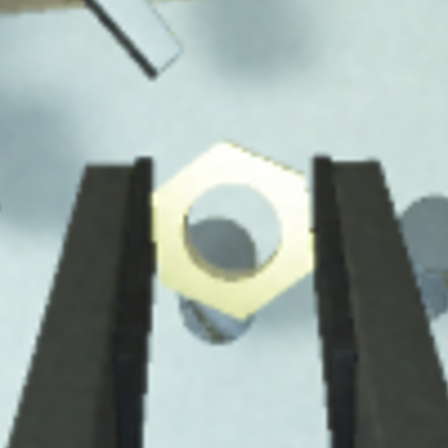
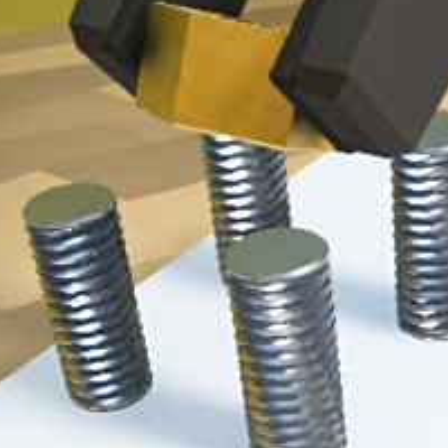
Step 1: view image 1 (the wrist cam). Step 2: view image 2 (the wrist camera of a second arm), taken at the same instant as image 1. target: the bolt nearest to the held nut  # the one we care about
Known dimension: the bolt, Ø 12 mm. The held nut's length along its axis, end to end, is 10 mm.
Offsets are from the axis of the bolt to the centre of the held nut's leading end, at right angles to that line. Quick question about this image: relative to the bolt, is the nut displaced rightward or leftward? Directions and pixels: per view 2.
It's displaced leftward.
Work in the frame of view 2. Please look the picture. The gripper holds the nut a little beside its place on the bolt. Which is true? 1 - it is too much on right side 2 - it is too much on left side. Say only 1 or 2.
2
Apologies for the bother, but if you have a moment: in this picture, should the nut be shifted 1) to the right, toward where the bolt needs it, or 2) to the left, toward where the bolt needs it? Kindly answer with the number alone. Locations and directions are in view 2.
1
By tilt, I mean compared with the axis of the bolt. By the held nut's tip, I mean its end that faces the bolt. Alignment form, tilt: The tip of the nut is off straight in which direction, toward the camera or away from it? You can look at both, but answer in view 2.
The tip is off straight by 16° toward the camera.
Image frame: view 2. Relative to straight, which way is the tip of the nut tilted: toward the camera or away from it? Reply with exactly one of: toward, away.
toward
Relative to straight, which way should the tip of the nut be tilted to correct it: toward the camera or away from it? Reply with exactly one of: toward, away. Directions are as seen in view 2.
away
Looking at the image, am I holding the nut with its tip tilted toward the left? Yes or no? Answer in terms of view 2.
Yes
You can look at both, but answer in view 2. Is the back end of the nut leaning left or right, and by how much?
Right, 19°
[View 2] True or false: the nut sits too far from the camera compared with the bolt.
True
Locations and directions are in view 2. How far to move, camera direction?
1.8 mm toward the camera.
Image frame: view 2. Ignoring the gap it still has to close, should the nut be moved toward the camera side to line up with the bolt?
Yes
